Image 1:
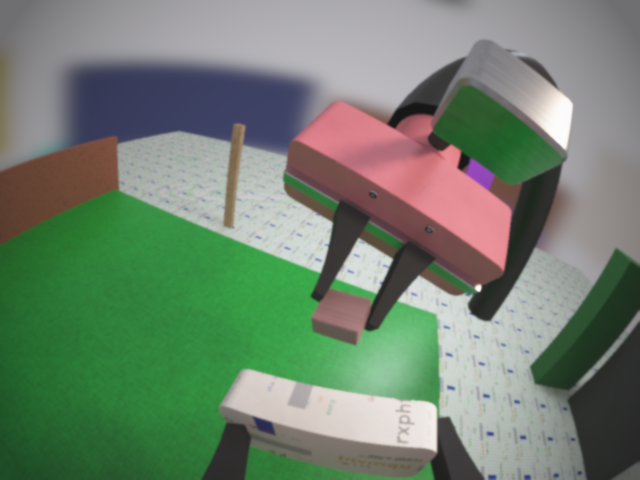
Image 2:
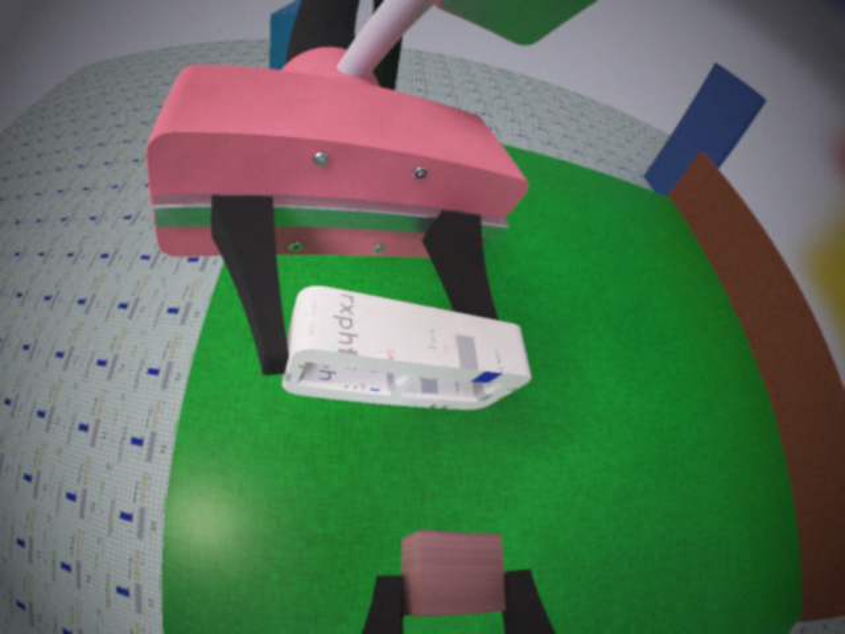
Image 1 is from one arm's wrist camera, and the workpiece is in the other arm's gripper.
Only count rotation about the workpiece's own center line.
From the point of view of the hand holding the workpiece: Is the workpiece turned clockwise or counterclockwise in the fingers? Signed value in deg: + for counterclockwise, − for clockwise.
-25
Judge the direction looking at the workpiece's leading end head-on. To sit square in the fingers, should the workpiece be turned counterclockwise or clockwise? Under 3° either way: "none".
clockwise
